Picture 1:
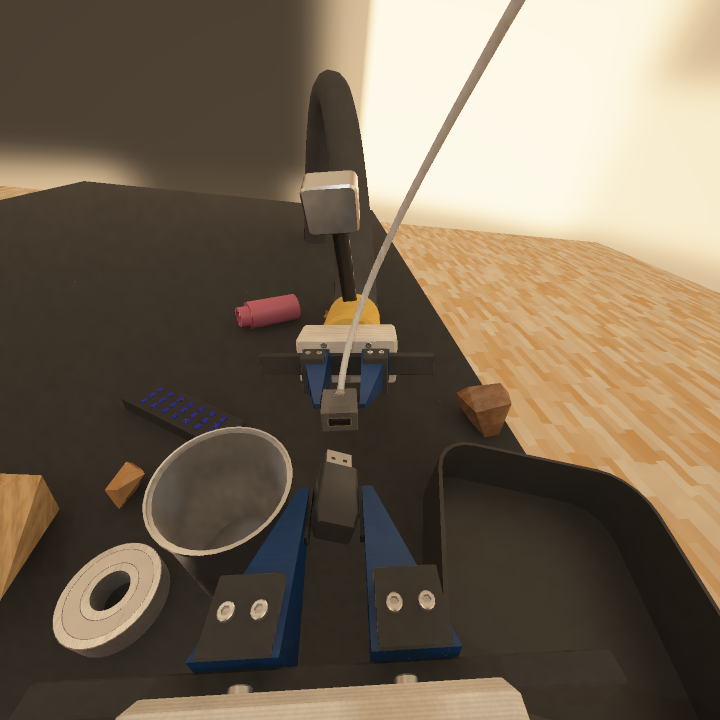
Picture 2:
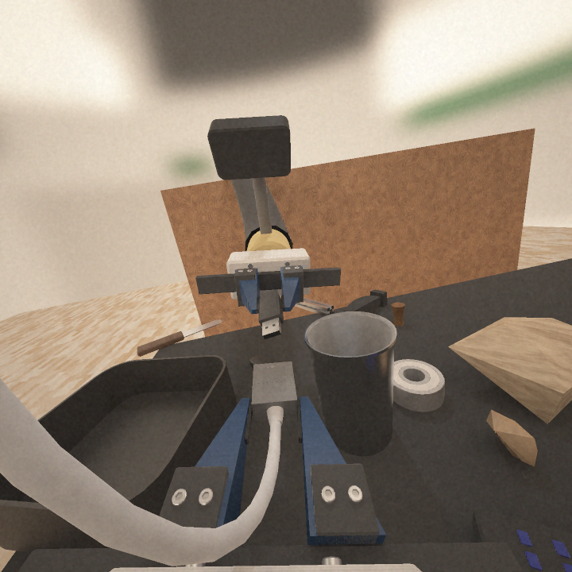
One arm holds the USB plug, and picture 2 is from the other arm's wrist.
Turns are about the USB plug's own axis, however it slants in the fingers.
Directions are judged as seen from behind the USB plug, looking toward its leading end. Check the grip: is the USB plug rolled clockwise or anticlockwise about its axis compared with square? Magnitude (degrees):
19.2° clockwise

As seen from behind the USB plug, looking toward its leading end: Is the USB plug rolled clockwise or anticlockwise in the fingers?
Clockwise

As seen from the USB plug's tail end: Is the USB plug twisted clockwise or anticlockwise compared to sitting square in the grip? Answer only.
Clockwise

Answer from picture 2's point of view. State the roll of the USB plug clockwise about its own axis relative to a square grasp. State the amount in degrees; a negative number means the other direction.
-19.2
